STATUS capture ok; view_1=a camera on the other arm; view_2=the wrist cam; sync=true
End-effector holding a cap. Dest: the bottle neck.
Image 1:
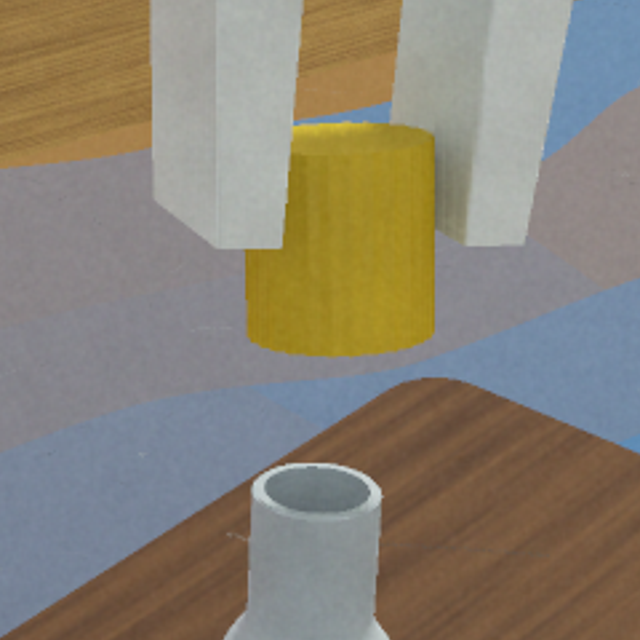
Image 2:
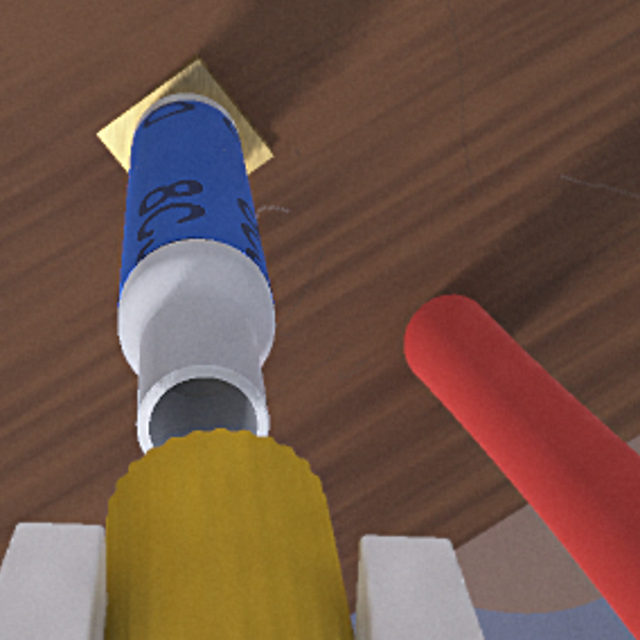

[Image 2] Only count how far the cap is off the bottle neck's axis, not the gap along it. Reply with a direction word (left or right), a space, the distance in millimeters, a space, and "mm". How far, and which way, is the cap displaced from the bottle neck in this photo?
right 1 mm
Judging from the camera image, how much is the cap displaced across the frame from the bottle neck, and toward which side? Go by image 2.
1 mm toward the right
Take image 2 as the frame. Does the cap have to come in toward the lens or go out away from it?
out
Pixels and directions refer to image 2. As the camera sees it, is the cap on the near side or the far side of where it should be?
the near side
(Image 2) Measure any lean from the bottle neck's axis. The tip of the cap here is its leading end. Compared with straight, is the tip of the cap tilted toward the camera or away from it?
The tip is tilted 7.9° toward the camera.
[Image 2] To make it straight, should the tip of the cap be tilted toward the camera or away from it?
The tip should be tilted 7.9° away from the camera.
